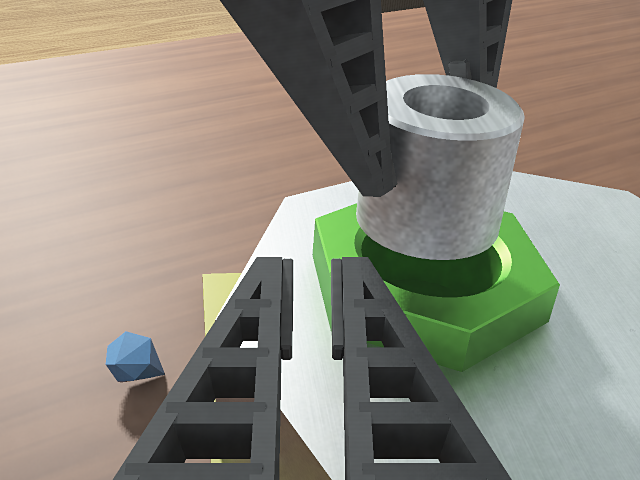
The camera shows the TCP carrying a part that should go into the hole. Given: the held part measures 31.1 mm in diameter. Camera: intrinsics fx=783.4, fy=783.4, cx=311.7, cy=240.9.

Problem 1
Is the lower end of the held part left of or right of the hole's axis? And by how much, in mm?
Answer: Left, 2.3 mm

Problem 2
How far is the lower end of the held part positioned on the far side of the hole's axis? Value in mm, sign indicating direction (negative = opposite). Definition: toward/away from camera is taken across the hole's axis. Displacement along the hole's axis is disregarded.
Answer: -5.8

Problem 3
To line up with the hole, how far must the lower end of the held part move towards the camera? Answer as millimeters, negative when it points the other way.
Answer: -5.8

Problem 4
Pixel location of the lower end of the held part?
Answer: (427, 219)

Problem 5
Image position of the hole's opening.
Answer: (432, 248)

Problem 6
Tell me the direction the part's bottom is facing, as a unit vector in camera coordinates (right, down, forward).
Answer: [-0.06, 0.84, 0.55]

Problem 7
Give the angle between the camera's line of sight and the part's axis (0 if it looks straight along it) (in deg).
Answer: 59 deg

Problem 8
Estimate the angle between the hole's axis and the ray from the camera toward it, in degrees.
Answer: 57 deg

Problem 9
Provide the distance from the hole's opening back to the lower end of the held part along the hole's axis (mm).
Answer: 11.1 mm

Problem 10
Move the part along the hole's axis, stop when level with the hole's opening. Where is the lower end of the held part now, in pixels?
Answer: (419, 260)
